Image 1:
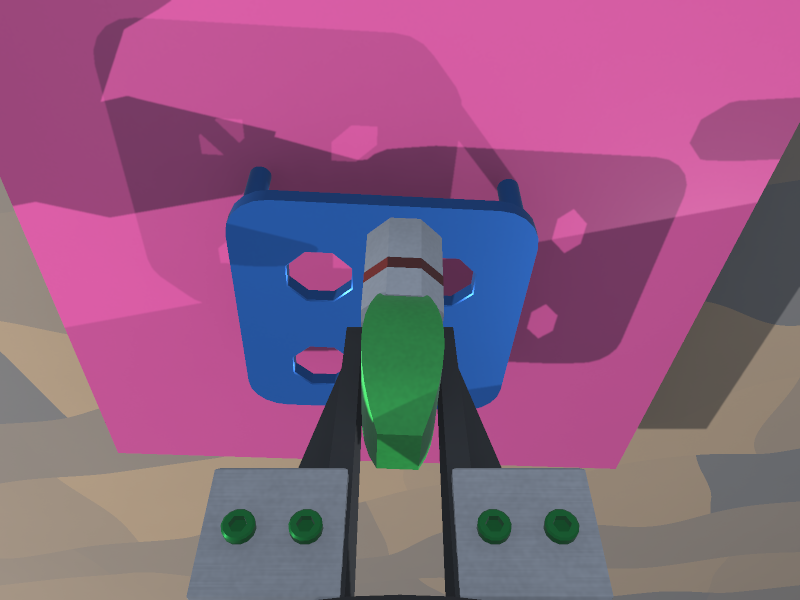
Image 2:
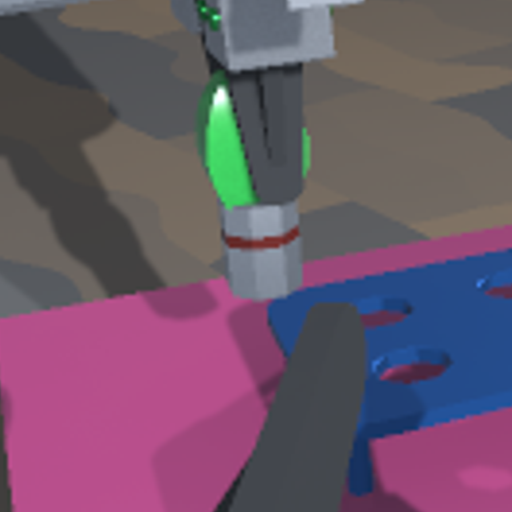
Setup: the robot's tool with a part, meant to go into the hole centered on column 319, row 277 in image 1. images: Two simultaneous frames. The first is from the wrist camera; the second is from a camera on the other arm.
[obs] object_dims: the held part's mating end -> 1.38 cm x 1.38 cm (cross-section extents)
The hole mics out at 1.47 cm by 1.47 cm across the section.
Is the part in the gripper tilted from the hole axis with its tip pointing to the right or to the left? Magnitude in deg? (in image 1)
1 deg right
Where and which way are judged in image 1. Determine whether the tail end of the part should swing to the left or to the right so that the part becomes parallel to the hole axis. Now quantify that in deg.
1 deg right
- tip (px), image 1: (403, 245)
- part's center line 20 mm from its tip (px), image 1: (401, 324)
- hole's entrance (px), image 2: (412, 364)
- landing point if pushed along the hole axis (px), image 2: (274, 353)
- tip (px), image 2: (265, 285)
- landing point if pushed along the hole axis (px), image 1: (403, 197)
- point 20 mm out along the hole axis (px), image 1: (311, 343)
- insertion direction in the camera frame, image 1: [0.00, -0.70, 0.71]
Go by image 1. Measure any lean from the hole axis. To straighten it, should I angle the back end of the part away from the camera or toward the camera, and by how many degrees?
Toward the camera, 2 degrees
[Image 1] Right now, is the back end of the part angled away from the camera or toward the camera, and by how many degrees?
Away from the camera, 2 degrees
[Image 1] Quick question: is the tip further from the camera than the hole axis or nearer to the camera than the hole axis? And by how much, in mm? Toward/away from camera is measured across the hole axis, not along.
24.3 mm nearer
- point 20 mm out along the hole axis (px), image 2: (403, 274)
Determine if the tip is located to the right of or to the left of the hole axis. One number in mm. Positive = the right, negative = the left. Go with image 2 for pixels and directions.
-26.5
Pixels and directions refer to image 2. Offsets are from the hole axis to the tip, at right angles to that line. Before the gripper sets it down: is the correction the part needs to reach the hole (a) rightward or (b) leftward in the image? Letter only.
a
